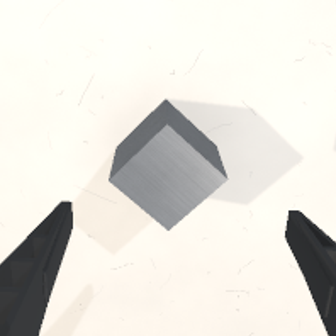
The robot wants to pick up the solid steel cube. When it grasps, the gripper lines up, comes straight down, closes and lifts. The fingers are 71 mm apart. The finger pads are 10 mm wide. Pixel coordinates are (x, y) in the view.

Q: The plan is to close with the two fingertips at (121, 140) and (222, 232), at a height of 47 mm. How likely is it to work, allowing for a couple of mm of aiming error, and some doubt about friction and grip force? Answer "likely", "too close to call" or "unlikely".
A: unlikely
